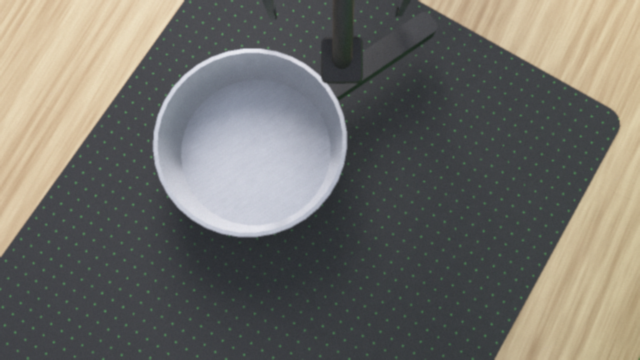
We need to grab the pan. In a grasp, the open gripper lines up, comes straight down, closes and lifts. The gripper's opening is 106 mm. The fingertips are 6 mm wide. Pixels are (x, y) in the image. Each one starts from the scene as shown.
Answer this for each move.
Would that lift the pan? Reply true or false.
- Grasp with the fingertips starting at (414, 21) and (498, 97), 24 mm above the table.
false
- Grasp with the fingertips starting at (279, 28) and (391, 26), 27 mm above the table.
false
